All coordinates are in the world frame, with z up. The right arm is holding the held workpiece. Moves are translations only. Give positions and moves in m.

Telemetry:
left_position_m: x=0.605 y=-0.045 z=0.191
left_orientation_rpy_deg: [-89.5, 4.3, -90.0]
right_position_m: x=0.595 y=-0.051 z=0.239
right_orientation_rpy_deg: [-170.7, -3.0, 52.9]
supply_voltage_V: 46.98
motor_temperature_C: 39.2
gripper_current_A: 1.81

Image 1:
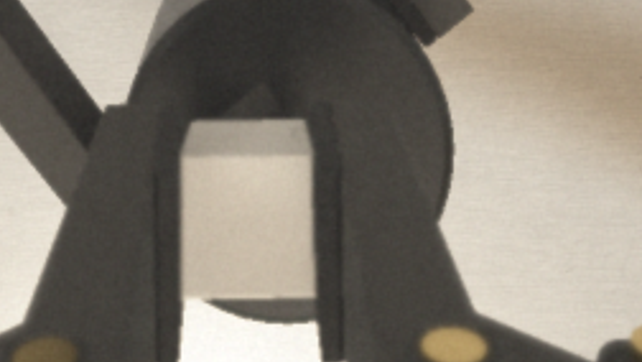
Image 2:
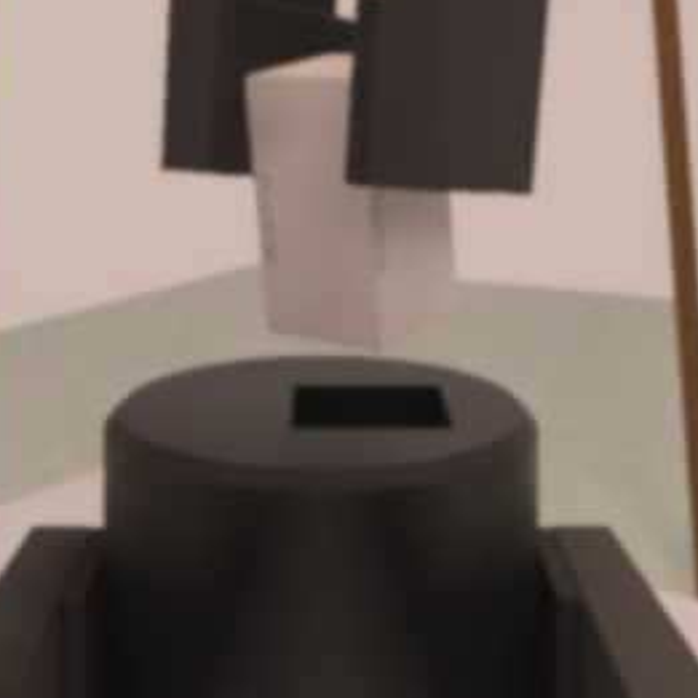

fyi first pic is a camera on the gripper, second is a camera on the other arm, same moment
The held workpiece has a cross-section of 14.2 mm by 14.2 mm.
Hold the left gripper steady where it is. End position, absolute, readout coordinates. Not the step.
x=0.605 y=-0.045 z=0.191
